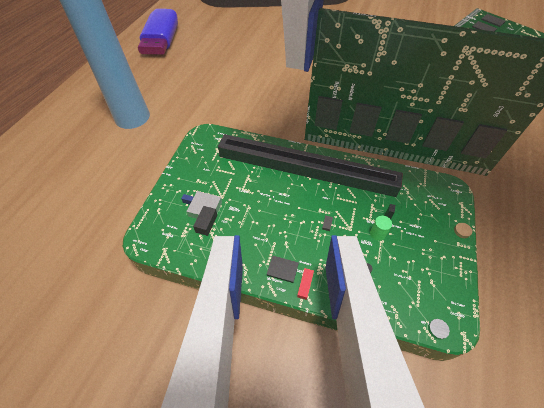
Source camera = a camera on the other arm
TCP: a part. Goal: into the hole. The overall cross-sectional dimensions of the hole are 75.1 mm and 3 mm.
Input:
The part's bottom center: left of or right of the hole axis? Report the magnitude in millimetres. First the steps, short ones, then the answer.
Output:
Bottom at (392, 156), hole at (307, 158)
Gap along the axis ≈ 5.6 mm
Pushed straight in, it lands at (388, 165)
Its miss has a component of 79.4 px right
Scale that way ≈ 2.37 px/mm
Offset = 79.4 / 2.37 = 33.5 mm
Answer: 33.5 mm right
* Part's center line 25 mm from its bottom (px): (412, 108)
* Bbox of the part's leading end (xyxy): [307, 138, 482, 175]
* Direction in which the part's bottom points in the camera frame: [0.00, 0.56, 0.83]
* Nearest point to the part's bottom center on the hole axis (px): (308, 149)
